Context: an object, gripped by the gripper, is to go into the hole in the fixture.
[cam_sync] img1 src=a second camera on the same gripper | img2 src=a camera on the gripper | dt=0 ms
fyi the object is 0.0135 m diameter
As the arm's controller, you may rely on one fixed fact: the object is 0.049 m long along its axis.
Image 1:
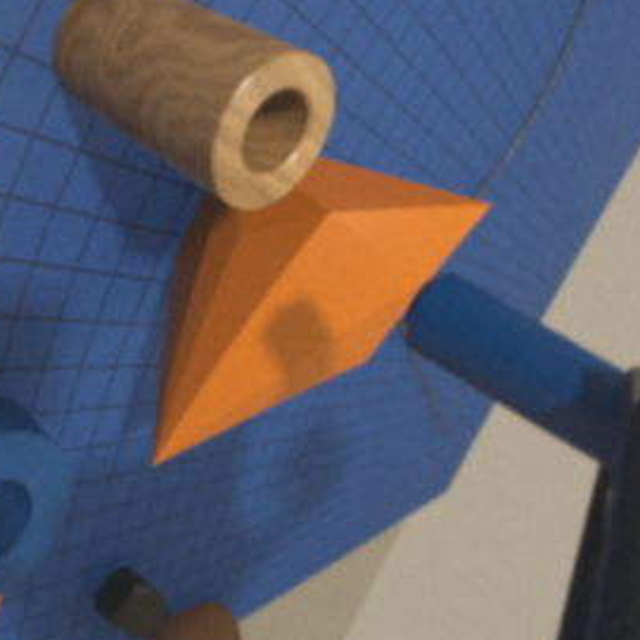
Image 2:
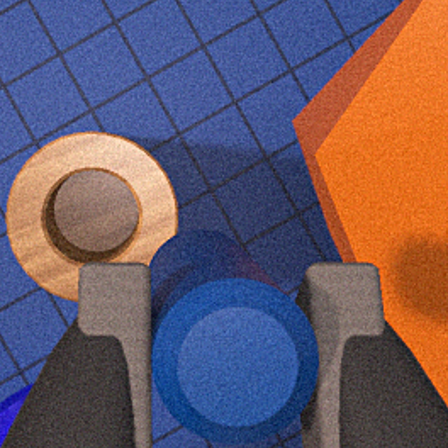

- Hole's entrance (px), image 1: (278, 133)
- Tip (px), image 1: (421, 304)
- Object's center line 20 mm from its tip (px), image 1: (532, 370)
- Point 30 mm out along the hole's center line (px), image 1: (426, 215)
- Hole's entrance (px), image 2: (92, 217)
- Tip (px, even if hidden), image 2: (199, 281)
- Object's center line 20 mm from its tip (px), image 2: (210, 307)
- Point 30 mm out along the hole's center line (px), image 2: (82, 235)
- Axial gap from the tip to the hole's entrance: 32.1 mm
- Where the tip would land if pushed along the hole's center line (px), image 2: (186, 253)
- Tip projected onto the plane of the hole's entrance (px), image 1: (275, 213)

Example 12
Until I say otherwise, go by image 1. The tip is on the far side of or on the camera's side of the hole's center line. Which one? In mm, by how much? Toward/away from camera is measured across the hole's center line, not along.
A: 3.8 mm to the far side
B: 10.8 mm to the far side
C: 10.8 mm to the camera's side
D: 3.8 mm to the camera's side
B

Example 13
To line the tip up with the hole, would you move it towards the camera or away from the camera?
Towards
